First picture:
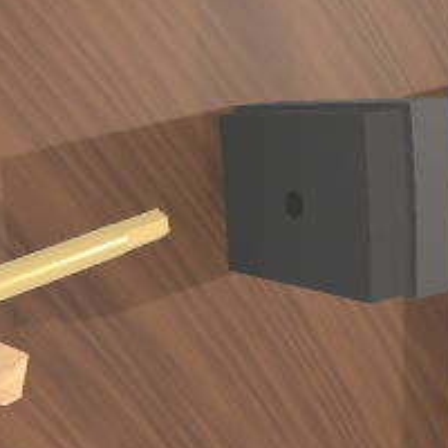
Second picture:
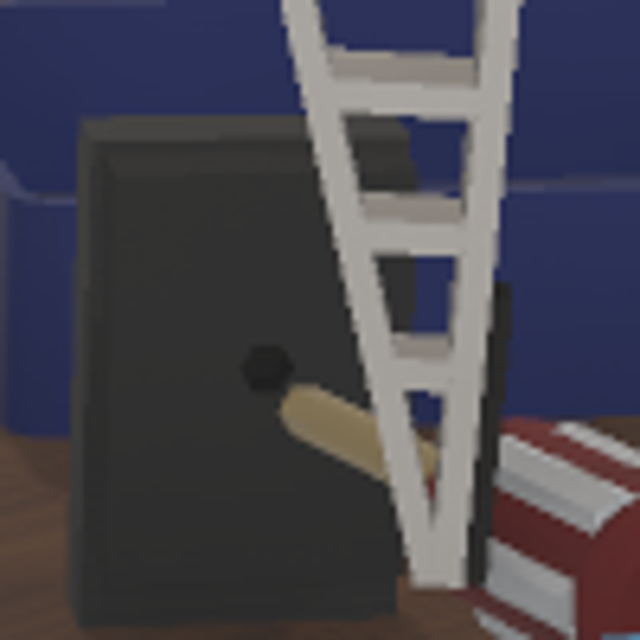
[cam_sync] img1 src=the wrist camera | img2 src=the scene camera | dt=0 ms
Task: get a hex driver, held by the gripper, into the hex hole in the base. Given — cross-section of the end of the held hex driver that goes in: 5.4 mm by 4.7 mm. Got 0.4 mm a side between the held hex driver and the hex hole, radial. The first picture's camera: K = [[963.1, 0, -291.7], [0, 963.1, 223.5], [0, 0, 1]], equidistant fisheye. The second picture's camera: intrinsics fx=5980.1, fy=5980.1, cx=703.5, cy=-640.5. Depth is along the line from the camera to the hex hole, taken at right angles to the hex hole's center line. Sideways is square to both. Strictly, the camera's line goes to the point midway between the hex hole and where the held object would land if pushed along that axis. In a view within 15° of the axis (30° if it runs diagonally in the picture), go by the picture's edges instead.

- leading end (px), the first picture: (161,222)
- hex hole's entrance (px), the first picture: (293,204)
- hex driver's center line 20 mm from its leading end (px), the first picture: (72,256)
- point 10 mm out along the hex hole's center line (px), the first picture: (256,210)
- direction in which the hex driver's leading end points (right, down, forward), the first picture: [0.94, -0.28, 0.19]
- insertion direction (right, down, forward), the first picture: [0.99, -0.14, 0.09]
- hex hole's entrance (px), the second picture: (267,368)
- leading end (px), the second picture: (302,409)
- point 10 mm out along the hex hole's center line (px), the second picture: (280,392)
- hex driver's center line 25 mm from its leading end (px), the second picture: (374,445)
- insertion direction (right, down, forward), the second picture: [-0.22, -0.10, 0.97]
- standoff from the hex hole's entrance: 36.4 mm
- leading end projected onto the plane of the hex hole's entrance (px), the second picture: (252,323)
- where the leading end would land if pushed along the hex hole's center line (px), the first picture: (309,196)

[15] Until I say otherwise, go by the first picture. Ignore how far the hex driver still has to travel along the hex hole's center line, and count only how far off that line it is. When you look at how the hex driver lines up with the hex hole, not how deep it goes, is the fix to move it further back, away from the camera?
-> Yes

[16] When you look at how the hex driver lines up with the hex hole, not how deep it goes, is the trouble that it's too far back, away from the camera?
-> No

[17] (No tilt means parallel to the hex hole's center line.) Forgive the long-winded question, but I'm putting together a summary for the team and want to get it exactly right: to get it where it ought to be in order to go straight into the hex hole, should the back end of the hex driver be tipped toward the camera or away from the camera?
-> Away

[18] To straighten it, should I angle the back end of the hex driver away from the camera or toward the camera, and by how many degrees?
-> Away from the camera, 5 degrees

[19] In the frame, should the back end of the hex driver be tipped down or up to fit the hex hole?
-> up

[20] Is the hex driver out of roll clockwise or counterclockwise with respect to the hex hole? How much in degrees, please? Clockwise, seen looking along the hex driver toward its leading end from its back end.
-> Can't tell exactly from this view: probably between 23° clockwise and 9° counterclockwise. I'd look again from closer, or from another side.

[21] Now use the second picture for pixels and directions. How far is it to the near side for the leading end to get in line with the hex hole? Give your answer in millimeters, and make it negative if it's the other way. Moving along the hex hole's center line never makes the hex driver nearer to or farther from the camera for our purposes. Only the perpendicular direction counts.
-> -5.5

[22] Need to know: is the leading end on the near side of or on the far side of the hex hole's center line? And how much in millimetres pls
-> 5.5 mm to the near side
